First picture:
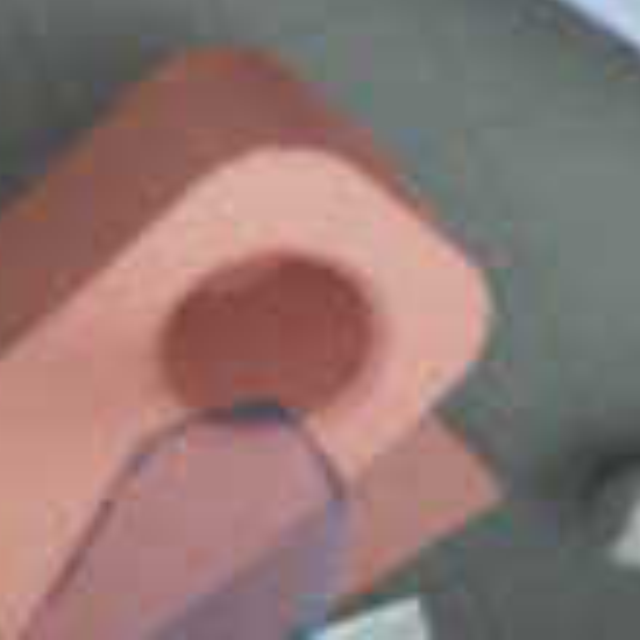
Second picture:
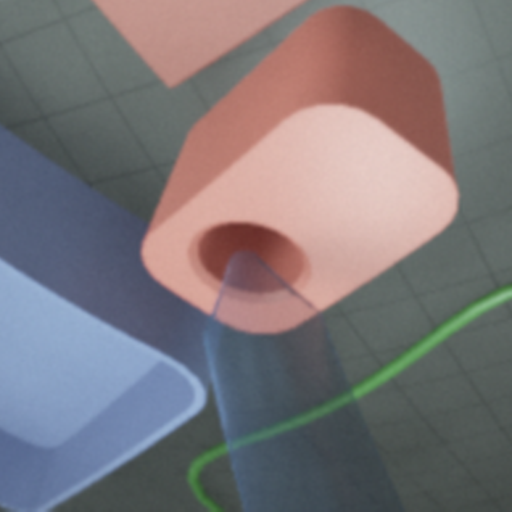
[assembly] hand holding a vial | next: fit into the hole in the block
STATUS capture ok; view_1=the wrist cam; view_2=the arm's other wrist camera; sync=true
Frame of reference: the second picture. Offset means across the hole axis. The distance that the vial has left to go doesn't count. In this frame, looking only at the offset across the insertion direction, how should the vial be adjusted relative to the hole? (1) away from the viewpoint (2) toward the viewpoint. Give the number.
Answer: 1

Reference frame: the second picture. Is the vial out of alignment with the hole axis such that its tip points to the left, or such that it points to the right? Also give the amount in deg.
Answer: 19° left

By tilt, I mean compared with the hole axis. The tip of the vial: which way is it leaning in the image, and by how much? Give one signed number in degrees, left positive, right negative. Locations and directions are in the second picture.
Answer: 19°
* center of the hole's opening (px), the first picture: [269, 352]
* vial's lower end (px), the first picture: [270, 418]
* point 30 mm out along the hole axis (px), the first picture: [326, 496]
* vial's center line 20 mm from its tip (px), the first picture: [230, 513]
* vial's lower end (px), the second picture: [244, 259]
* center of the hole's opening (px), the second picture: [248, 264]
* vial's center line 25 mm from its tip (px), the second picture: [271, 357]
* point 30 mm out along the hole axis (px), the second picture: [224, 379]
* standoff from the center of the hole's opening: 4 mm
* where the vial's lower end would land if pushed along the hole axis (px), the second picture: [247, 245]
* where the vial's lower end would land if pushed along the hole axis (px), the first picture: [263, 399]

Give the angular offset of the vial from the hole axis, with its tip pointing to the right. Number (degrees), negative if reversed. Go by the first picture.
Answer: 18
